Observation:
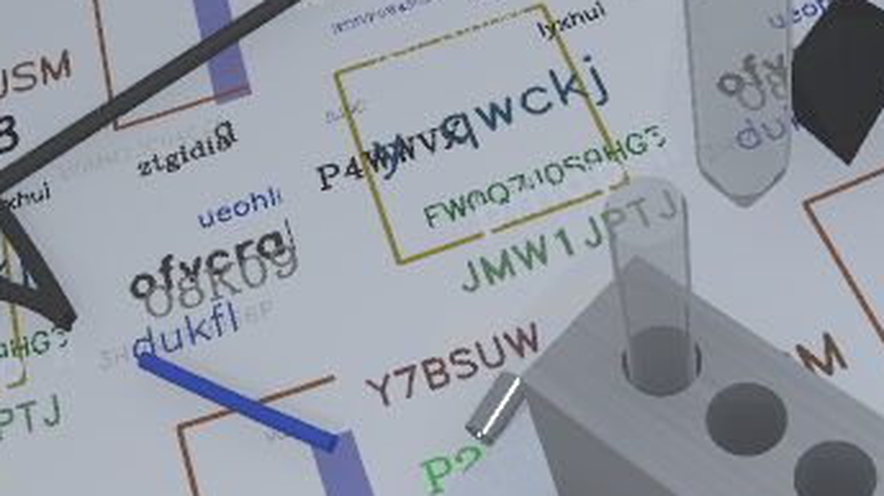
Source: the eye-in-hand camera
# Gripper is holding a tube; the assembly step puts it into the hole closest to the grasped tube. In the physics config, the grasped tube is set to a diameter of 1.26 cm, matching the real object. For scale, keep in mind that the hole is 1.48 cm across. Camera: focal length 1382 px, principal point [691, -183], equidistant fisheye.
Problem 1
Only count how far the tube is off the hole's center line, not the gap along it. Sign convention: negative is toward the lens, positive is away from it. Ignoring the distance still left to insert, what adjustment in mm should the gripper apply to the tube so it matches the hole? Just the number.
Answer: -5.1

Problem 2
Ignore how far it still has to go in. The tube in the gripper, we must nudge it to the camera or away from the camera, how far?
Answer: To the camera, 5.1 mm.

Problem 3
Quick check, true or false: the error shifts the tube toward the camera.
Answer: False

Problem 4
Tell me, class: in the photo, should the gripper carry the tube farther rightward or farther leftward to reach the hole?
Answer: It should carry it farther rightward.
